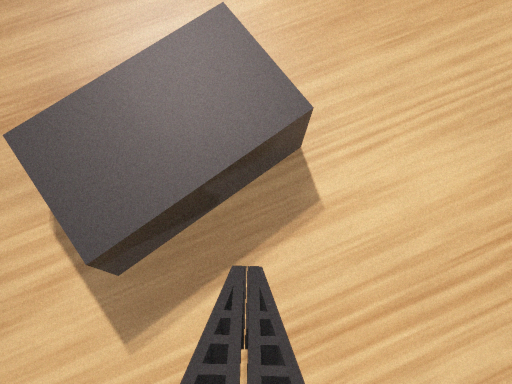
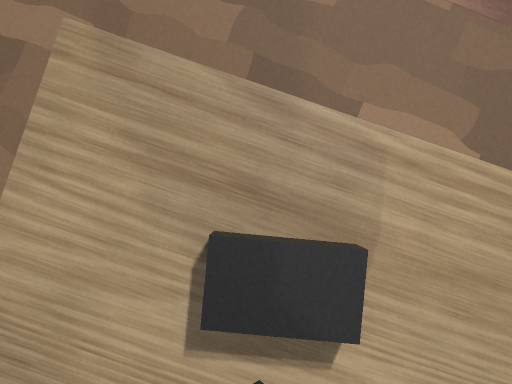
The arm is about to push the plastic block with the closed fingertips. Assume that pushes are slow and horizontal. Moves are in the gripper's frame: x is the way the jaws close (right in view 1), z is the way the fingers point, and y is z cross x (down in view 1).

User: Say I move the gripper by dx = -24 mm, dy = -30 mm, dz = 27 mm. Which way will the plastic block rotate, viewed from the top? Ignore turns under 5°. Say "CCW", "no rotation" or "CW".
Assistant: no rotation
